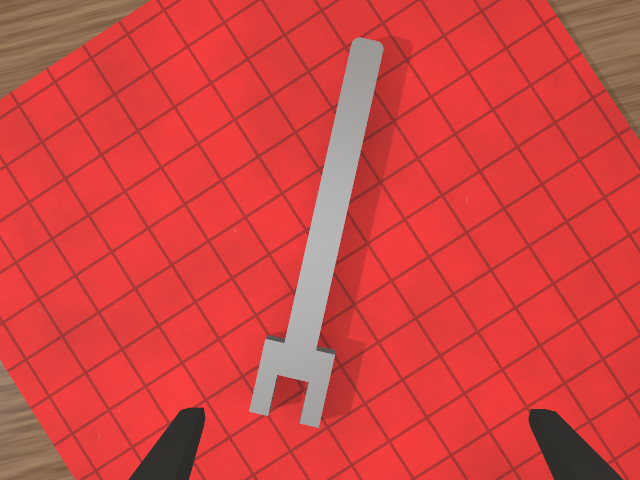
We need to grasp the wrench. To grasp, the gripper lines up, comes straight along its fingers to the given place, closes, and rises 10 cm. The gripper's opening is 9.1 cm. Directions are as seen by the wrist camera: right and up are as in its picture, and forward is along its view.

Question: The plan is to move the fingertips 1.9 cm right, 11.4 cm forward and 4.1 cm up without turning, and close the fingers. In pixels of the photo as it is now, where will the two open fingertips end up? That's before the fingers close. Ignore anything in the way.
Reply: (294, 254) and (462, 253)

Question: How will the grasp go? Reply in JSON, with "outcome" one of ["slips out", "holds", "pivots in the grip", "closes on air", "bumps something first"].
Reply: {"outcome": "holds"}

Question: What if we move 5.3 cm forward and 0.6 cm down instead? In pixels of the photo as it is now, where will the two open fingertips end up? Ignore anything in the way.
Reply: (239, 374) and (466, 375)
